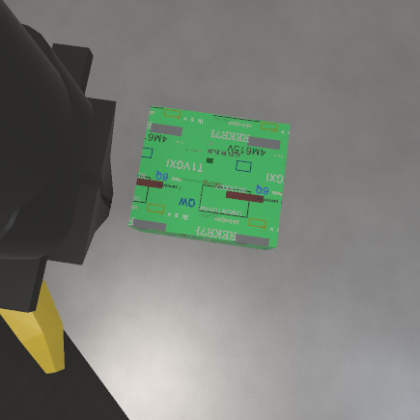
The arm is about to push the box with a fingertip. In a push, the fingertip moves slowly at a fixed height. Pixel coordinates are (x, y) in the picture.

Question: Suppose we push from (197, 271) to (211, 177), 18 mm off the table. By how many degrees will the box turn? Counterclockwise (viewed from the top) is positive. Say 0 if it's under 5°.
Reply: 0
